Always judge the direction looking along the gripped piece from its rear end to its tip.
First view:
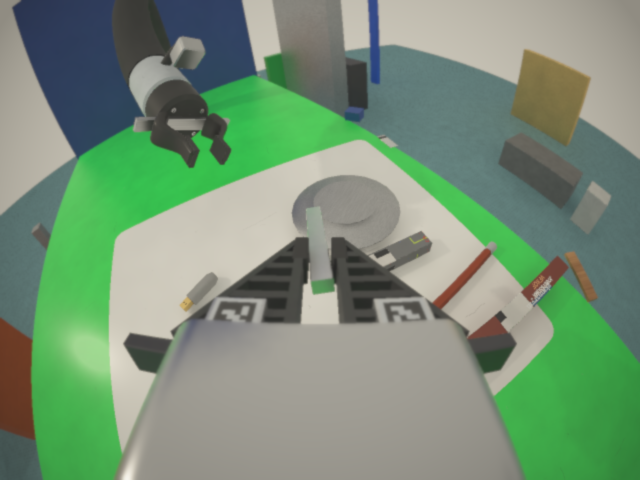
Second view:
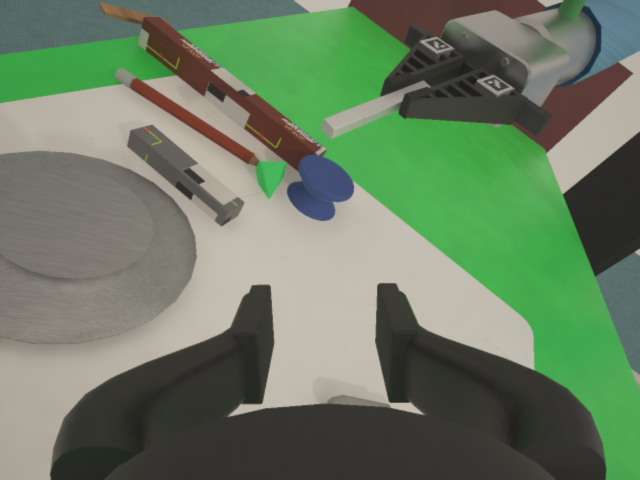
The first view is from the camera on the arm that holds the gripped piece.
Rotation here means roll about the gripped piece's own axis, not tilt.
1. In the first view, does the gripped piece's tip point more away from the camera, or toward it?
away
